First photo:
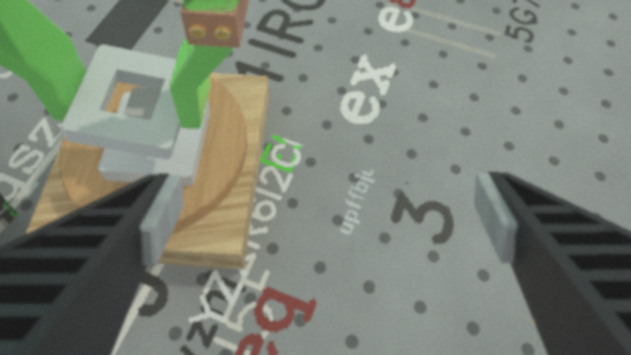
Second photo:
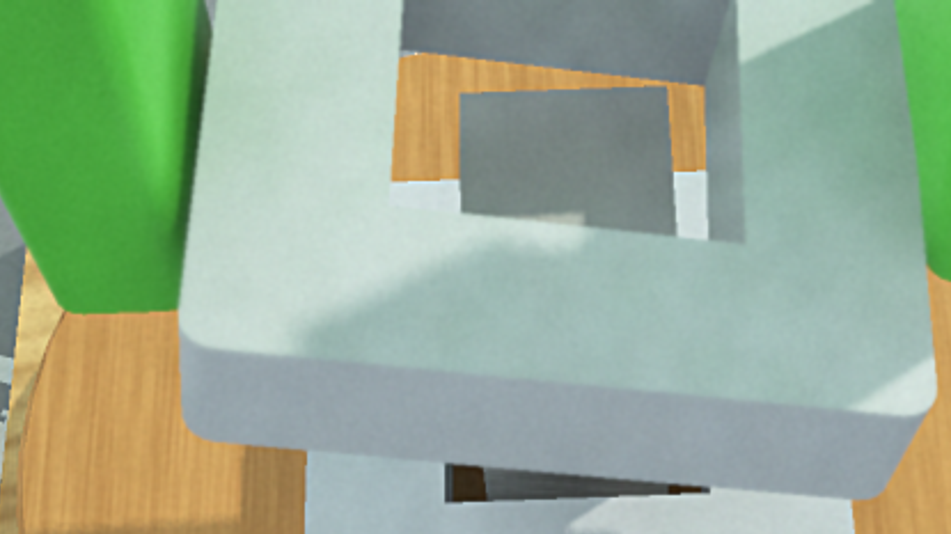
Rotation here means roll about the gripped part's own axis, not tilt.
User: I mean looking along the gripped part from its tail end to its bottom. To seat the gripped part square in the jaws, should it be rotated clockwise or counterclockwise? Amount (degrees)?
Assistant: counterclockwise, 3°
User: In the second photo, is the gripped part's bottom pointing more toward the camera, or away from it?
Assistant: away
